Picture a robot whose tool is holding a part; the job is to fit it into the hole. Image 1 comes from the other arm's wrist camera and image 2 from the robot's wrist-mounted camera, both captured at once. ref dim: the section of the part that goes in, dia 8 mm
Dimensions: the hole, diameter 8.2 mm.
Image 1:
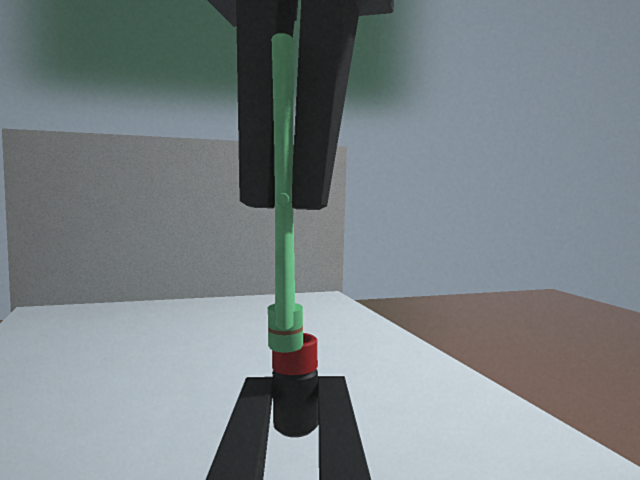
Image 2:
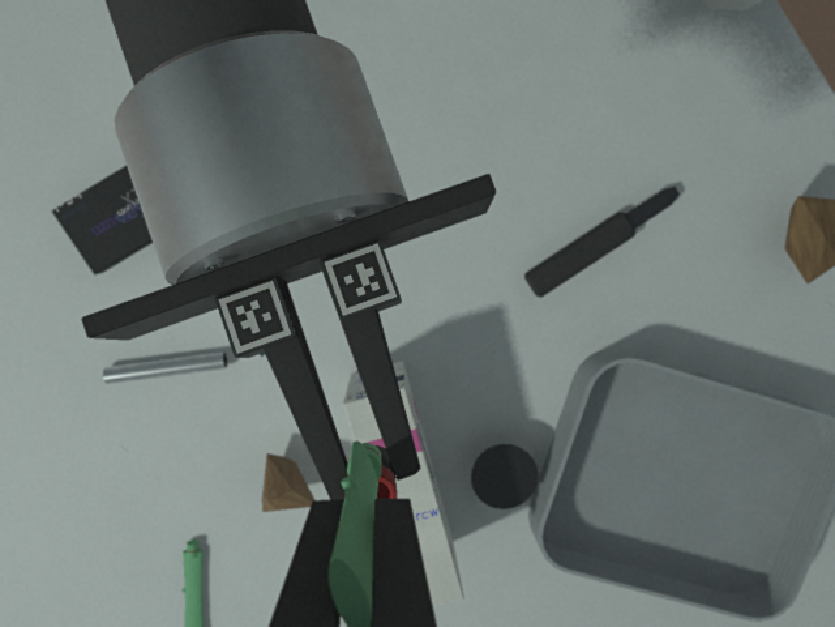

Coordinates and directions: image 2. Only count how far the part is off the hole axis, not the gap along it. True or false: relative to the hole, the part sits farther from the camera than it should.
False

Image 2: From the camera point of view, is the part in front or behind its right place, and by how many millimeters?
In front, 10.8 mm

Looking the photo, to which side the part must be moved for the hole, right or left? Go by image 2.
Right

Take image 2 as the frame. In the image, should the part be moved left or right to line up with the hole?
Right

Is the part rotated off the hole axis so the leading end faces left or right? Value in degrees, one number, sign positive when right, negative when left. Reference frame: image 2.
1

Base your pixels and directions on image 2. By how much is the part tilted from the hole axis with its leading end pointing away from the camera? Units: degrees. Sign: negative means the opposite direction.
2

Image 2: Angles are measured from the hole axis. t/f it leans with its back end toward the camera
true
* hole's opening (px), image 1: (294, 338)
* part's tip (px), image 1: (285, 346)
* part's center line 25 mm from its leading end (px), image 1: (284, 238)
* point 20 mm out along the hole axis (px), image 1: (293, 260)
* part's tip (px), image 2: (365, 458)
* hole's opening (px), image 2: (374, 496)
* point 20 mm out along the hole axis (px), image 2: (375, 533)
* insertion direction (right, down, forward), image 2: [-0.08, -0.14, 0.99]
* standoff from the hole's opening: 1.7 mm
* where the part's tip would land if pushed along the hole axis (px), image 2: (365, 455)
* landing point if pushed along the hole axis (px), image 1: (285, 353)

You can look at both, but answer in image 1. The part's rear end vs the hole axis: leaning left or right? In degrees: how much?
right, 1°
